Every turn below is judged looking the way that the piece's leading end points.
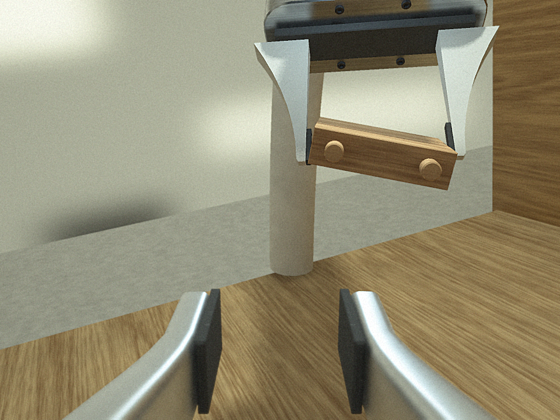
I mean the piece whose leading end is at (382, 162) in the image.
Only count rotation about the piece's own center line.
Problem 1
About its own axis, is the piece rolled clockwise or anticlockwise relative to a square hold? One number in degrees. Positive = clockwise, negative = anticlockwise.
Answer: -13

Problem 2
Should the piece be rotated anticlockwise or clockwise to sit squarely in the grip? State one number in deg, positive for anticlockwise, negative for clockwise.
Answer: -13
